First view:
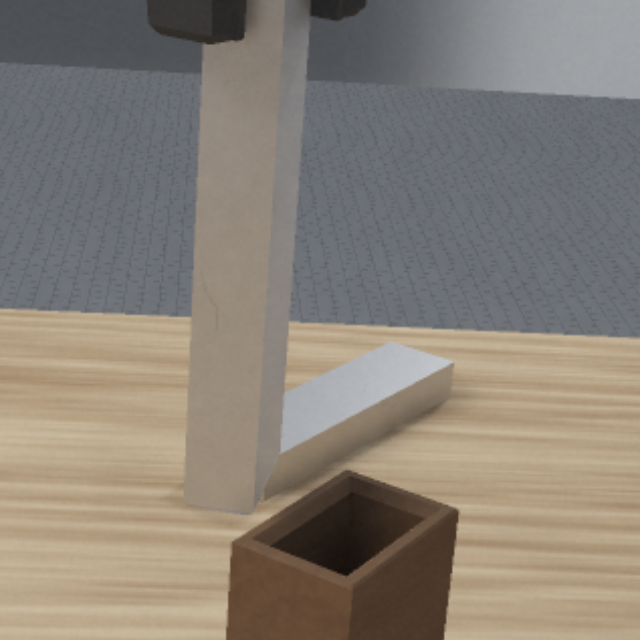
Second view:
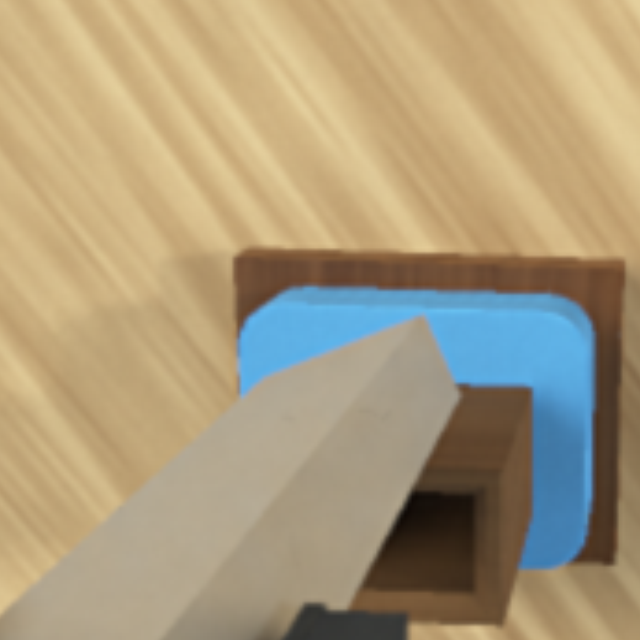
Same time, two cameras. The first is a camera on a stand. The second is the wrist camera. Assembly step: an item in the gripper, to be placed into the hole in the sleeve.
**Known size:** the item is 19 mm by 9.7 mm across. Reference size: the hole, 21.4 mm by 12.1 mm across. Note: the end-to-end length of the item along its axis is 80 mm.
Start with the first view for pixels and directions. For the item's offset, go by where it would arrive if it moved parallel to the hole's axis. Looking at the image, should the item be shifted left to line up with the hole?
No
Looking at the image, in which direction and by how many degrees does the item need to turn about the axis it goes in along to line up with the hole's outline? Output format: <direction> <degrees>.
clockwise 23
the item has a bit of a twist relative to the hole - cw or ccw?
ccw
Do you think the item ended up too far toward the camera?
No
